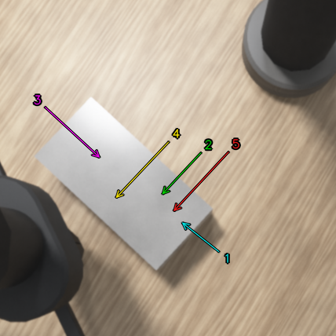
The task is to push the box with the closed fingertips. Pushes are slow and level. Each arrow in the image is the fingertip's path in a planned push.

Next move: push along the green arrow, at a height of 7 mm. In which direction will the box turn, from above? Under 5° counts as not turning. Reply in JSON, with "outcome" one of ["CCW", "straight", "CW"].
{"outcome": "CW"}
